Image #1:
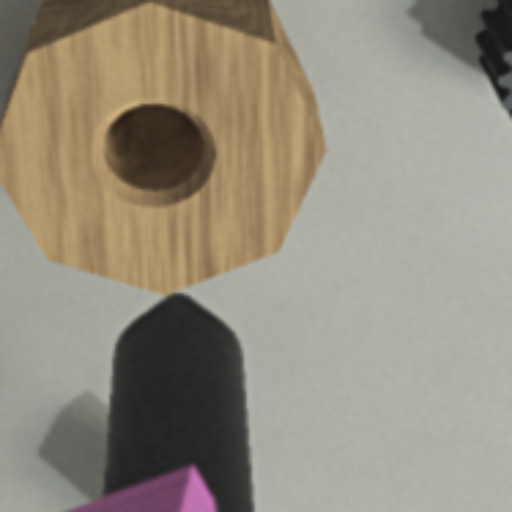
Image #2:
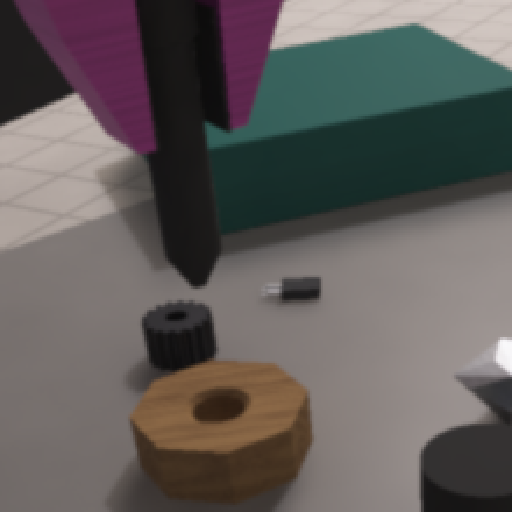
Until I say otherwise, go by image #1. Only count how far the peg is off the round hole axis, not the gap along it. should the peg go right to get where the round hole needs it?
no
